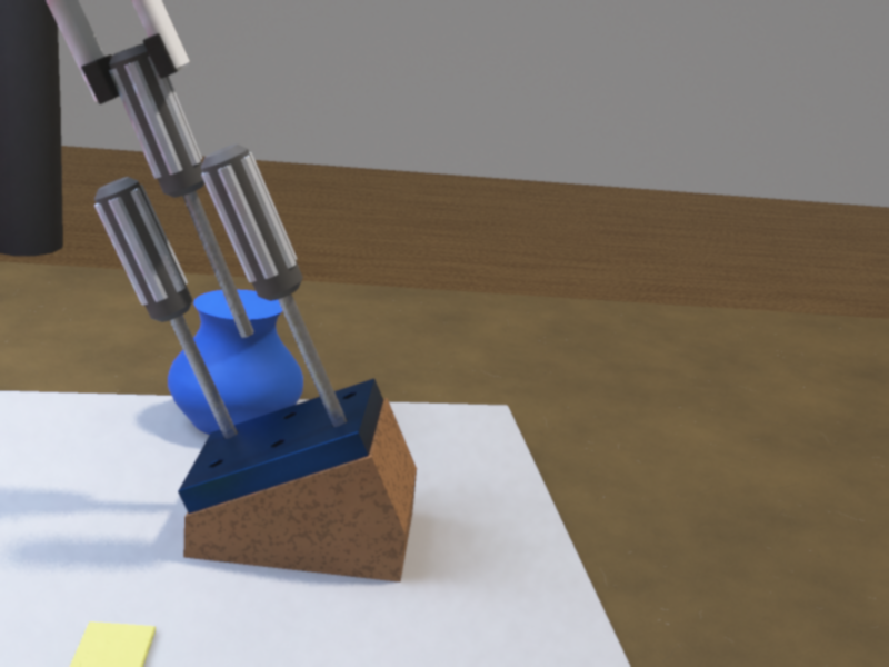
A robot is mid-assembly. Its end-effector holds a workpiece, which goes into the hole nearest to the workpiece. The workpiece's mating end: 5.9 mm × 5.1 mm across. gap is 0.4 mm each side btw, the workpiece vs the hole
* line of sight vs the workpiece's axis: 75°
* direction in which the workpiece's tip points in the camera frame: [0.32, 0.89, 0.31]
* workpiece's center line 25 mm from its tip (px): (225, 280)

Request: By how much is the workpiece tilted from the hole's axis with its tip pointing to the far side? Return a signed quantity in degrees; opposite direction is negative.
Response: 1

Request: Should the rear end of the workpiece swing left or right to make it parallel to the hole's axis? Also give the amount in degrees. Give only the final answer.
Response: 2° left

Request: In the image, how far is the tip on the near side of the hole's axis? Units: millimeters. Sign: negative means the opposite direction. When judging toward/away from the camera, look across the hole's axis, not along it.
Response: -2

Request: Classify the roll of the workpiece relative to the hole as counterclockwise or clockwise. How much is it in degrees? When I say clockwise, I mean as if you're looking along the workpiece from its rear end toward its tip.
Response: Unclear from this view: somewhere between 25° clockwise and 12° counterclockwise. A closer look or another angle would help.
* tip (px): (248, 335)
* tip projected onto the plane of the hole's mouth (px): (284, 415)
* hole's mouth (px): (289, 415)
